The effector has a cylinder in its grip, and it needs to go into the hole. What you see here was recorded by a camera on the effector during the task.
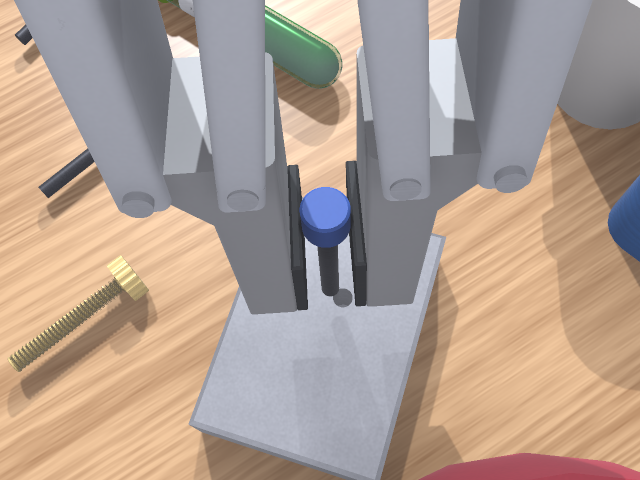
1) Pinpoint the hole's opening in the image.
(342, 297)

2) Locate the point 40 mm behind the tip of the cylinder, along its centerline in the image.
(325, 212)

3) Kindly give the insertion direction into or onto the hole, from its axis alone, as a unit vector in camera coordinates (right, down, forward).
[0.03, 0.35, 0.94]

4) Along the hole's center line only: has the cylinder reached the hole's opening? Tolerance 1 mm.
No

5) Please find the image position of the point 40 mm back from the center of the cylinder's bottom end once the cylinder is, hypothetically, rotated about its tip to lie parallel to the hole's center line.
(326, 223)

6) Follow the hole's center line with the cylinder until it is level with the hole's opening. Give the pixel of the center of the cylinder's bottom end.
(331, 297)

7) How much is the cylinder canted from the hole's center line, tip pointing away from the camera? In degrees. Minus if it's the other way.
-3

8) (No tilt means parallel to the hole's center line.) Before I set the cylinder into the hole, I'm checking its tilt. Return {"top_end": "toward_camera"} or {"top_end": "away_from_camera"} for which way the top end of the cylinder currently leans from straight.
{"top_end": "away_from_camera"}

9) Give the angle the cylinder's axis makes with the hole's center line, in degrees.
3 degrees
